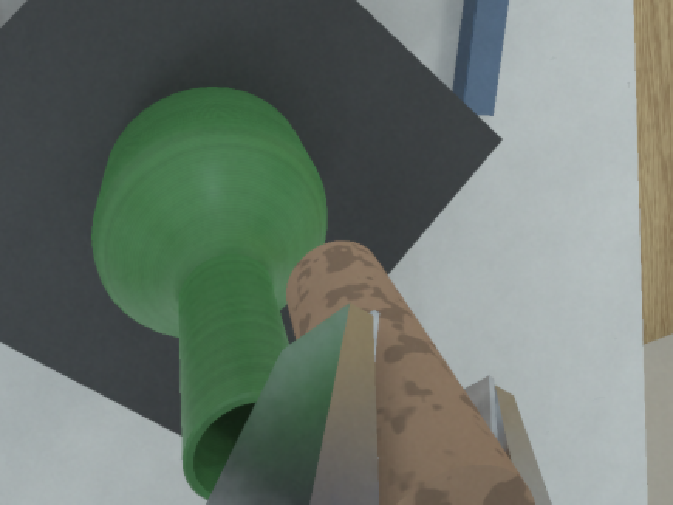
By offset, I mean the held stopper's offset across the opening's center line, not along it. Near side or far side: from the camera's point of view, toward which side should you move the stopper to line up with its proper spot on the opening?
Far side
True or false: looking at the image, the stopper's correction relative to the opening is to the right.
False
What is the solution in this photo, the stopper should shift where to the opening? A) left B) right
A
